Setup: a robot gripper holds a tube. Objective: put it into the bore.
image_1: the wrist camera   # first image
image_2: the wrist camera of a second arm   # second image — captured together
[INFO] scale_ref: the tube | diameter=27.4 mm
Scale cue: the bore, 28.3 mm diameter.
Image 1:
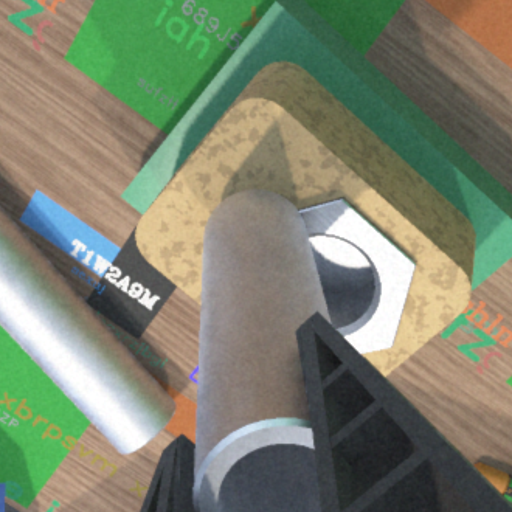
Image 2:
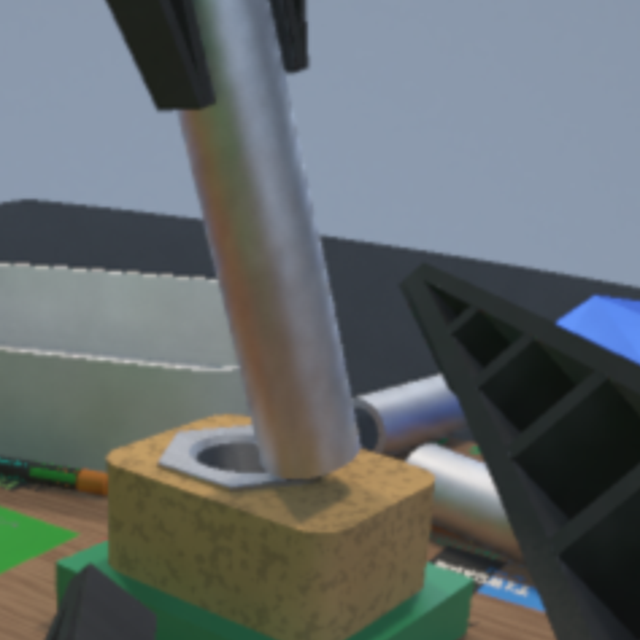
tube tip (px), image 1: (255, 240)
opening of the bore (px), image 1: (322, 287)
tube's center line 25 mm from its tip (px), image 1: (258, 272)
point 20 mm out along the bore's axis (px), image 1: (309, 323)
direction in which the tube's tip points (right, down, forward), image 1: [0.00, -0.46, 0.89]
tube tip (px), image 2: (310, 453)
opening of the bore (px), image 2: (245, 452)
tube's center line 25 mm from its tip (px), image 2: (293, 370)
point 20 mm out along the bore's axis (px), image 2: (247, 385)
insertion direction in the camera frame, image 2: [-0.02, 0.93, 0.36]
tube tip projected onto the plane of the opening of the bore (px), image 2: (309, 473)
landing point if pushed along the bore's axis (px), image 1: (260, 231)
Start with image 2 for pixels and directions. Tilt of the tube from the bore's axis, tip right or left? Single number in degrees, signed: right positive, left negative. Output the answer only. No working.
+13.7
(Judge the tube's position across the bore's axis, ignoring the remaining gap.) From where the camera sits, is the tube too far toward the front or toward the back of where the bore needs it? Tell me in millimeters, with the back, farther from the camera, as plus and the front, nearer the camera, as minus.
-14.3 mm
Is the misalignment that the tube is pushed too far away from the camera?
No
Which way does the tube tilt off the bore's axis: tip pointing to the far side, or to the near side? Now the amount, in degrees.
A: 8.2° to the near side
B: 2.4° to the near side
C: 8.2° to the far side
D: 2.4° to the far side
C
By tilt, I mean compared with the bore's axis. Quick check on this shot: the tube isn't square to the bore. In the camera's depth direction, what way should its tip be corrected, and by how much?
Toward the camera, 8.2°
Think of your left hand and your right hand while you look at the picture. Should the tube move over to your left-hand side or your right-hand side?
It should move over to the left-hand side.
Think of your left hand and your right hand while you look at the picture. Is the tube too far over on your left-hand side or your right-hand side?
It's too far over on the right-hand side.
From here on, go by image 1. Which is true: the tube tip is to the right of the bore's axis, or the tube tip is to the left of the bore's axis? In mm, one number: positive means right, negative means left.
-21.5
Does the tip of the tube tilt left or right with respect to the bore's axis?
left
